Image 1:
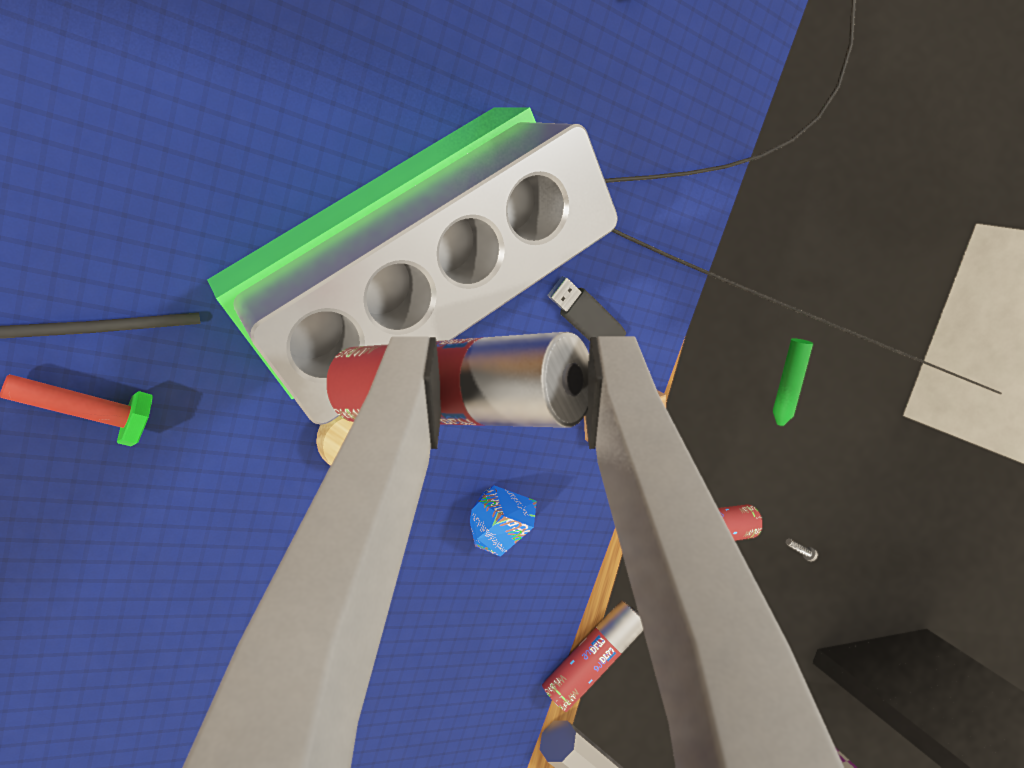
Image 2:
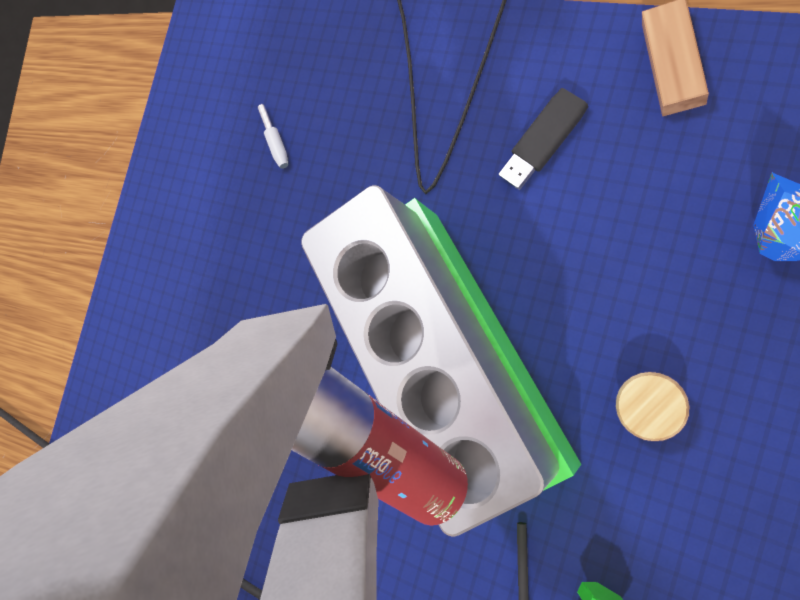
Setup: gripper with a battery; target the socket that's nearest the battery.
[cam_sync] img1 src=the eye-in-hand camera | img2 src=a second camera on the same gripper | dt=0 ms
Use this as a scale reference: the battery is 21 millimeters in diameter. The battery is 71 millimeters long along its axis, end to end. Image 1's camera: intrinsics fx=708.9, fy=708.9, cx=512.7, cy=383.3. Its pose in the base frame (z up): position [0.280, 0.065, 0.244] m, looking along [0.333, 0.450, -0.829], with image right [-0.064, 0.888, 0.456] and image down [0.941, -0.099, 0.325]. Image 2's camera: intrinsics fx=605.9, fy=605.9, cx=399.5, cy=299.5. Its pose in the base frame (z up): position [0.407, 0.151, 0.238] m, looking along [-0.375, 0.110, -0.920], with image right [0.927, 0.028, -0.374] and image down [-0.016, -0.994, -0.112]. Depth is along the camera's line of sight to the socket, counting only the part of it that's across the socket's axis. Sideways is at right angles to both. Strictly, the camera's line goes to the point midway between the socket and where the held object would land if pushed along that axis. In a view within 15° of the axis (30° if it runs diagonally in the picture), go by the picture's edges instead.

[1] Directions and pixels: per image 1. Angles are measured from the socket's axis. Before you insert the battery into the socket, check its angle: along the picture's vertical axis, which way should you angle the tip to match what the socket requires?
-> Up

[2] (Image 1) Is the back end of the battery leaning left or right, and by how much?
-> Right, 27.5°

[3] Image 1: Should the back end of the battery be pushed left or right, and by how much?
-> Left, 27.5°

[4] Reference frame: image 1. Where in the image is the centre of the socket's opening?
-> [326, 346]

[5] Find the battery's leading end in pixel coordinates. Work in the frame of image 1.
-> [355, 384]

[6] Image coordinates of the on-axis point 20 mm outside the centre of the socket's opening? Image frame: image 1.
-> [342, 365]

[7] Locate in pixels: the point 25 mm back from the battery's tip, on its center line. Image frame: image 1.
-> [421, 383]

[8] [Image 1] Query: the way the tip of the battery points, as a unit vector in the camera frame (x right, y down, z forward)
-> [-0.80, 0.02, 0.60]

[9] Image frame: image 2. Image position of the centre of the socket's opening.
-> [465, 472]

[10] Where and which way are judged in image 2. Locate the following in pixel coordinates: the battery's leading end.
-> [437, 489]

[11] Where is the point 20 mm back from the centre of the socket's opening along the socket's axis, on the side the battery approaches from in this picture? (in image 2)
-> [448, 481]

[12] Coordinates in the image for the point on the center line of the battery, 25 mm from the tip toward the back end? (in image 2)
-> [390, 459]

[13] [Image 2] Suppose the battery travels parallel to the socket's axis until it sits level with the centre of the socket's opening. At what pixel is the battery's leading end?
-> [468, 472]

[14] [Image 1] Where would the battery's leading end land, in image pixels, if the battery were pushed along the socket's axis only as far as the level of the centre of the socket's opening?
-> [326, 349]

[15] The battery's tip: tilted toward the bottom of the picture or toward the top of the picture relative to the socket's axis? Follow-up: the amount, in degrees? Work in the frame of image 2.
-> 31.2 deg down

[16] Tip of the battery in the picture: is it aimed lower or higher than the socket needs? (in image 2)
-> lower
